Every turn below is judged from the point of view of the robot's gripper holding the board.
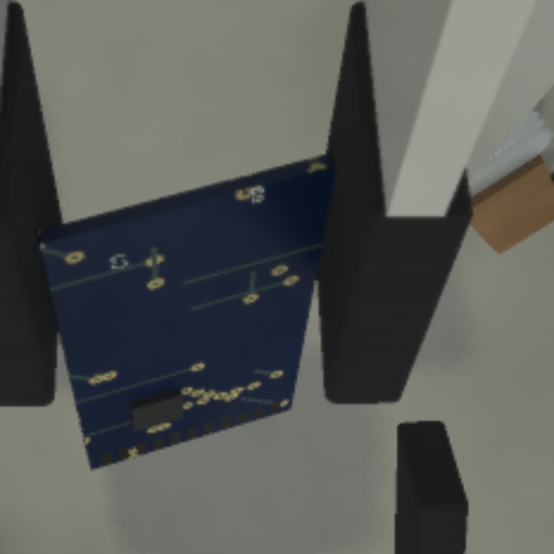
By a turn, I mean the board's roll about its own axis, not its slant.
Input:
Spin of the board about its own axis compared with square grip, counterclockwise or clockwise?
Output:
counterclockwise
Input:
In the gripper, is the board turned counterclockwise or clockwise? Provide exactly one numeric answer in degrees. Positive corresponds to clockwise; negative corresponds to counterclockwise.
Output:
-17
